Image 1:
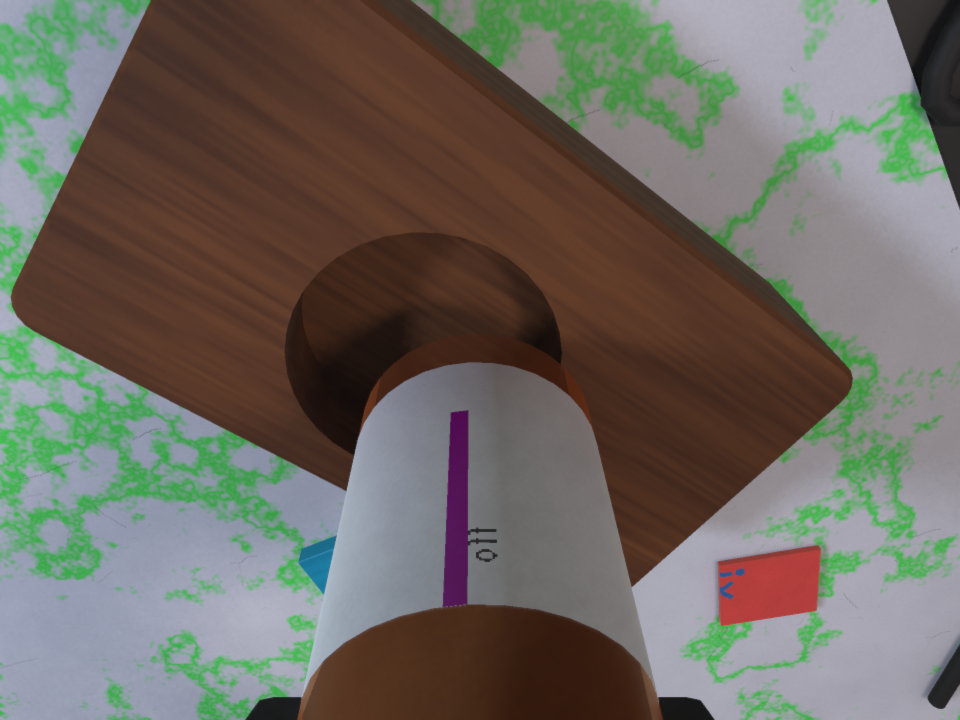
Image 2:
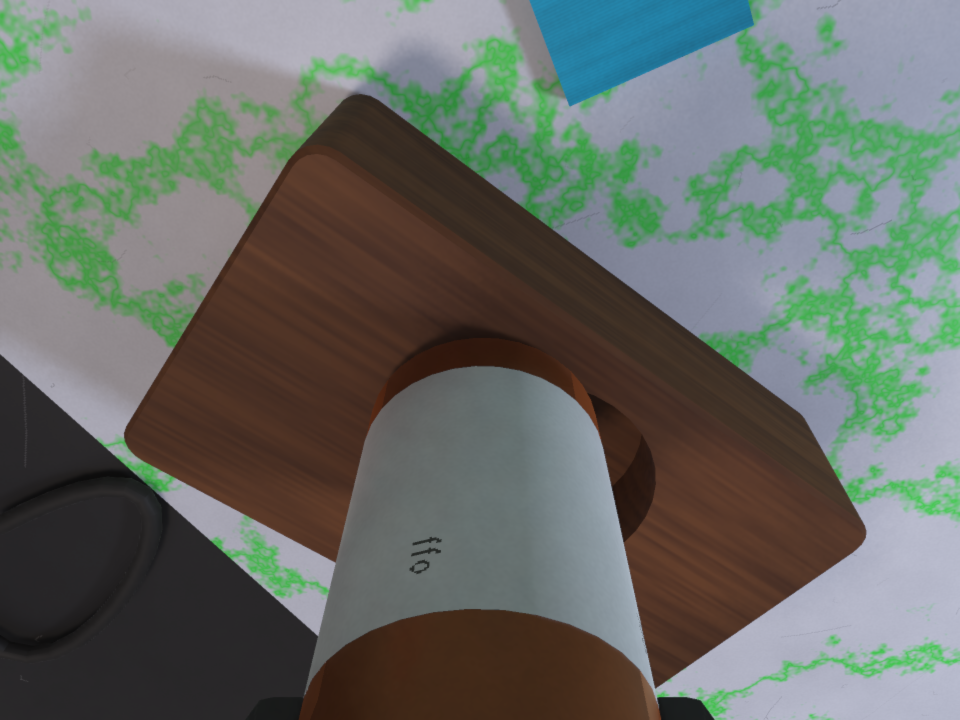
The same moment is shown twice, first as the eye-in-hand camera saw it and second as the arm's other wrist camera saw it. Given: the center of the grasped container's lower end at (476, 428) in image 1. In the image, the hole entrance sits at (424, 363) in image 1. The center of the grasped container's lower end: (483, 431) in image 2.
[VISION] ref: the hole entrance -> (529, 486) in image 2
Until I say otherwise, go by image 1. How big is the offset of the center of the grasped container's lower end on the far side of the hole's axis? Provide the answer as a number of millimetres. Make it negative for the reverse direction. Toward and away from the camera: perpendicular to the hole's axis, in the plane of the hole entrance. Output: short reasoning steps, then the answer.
Image 1: leading end at (476, 428), hole at (424, 363)
Image 2: leading end at (483, 431), hole at (529, 486)
Let g be the gap along the axis, d the offset away from image 1's camera, and s the offset to the right in image 1
s ≈ 10.4 mm
In image 1 it looks 13.3 mm out along the axis: 0.5 g + 0.86 d - 0.06 s = 13.3
In image 2 it looks -11.6 mm out along the axis: 0.65 g - 0.76 d - 0.04 s = -11.6
Solving: g = 1.0 mm, d = 15.6 mm
So: 15.6
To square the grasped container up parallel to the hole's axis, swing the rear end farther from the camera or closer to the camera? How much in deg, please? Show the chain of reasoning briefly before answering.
Leading end at (476, 428)
50 mm back along its center line: (478, 619)
If it were straight, that would be at (489, 617)
The difference has a component of 2.4 px farther from the camera
At about 4.53 px/mm, that's 2.4 / 4.53 = 0.5 mm
Its rear end leans asin(0.5 / 50) = 1° that way, so its leading end points closer to the camera
So: 1 degree closer
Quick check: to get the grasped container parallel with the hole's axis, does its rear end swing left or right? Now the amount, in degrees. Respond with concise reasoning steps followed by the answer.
Leading end at (476, 428)
50 mm back along its center line: (478, 619)
If it were straight, that would be at (489, 617)
The difference has a component of 10.9 px left
At about 6.53 px/mm, that's 10.9 / 6.53 = 1.7 mm
Its rear end leans asin(1.7 / 50) = 2° that way, so its leading end points right
So: 2 degrees right
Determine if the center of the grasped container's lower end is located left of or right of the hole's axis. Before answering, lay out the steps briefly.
Leading end at (476, 428), hole at (424, 363)
Gap along the axis ≈ 0.9 mm
Pushed straight in, it lands at (476, 425)
Its miss has a component of 50.4 px right
Scale that way ≈ 4.84 px/mm
Offset = 50.4 / 4.84 = 10.4 mm
So: right
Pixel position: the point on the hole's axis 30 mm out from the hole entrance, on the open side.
(421, 453)
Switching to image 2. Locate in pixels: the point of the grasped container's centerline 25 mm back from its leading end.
(482, 512)
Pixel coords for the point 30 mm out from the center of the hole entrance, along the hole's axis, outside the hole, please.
(531, 591)
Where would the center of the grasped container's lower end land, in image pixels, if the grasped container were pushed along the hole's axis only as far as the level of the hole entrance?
(483, 428)
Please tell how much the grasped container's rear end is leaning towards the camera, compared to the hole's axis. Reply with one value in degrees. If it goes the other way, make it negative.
1
